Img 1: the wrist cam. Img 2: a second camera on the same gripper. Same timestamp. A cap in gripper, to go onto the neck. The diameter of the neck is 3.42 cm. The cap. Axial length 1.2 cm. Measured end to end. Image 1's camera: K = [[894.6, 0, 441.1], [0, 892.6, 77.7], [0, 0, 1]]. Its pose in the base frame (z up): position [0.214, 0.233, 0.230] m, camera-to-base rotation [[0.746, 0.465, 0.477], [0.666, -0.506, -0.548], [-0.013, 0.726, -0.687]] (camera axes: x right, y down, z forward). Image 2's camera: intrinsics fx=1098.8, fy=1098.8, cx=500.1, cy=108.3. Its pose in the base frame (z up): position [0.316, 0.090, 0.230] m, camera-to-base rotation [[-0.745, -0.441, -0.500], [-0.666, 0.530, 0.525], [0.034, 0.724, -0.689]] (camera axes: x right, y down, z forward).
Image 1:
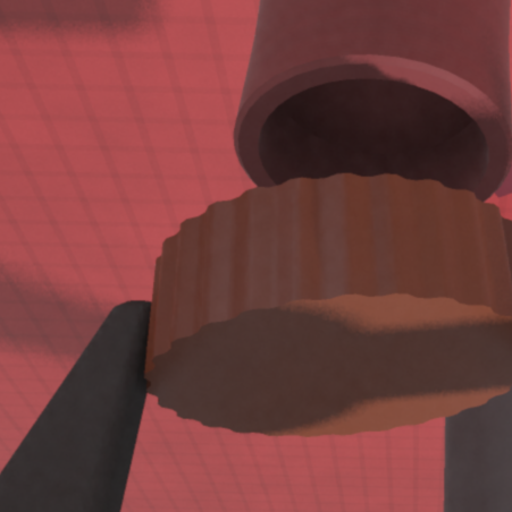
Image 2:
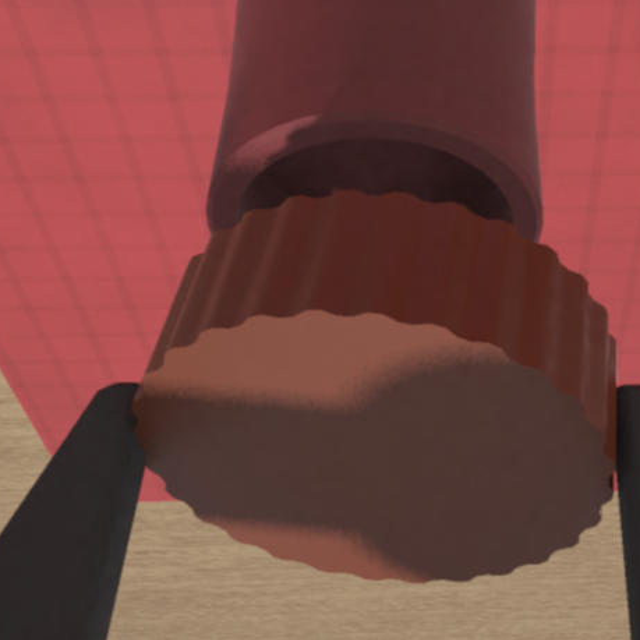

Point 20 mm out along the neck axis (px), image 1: [361, 304]
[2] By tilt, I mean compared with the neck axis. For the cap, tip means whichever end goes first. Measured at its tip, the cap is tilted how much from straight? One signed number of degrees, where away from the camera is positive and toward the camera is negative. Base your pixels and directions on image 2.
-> +5°
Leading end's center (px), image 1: [343, 268]
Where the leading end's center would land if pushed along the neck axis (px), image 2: [400, 219]
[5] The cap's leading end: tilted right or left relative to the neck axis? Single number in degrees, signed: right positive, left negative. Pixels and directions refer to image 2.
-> +7
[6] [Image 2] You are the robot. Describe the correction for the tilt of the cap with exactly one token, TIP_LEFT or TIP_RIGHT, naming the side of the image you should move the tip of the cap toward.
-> TIP_LEFT
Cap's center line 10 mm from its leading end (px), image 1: [347, 355]
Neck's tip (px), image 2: [376, 230]
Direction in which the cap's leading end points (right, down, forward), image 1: [-0.11, -0.79, 0.61]
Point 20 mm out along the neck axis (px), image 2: [366, 409]
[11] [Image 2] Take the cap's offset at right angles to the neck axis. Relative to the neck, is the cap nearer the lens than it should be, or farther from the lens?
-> Nearer
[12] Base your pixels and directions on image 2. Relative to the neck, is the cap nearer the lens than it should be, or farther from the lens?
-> Nearer
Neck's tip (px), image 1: [373, 157]
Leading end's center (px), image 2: [395, 346]
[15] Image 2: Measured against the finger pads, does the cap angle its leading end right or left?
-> Right
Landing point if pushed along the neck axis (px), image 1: [353, 165]
